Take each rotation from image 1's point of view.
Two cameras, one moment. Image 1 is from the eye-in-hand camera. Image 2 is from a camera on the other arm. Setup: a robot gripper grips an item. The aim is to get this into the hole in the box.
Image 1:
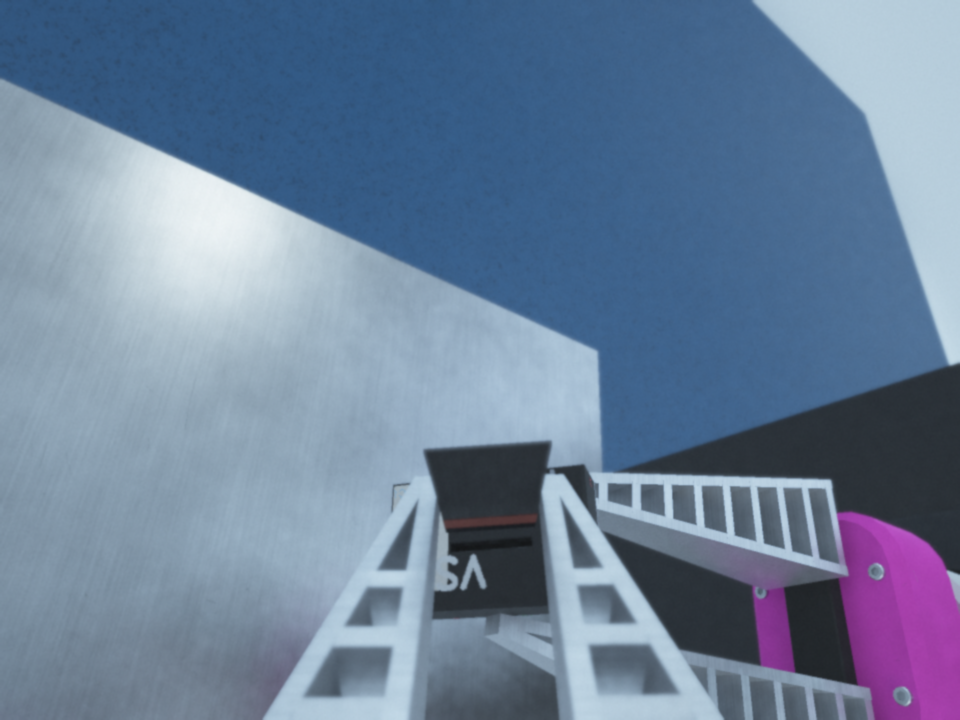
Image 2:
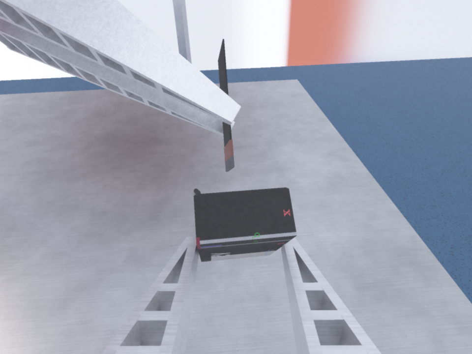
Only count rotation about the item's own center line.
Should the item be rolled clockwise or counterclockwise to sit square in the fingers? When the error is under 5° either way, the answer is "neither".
neither

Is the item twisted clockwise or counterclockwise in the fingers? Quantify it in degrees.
3° counterclockwise
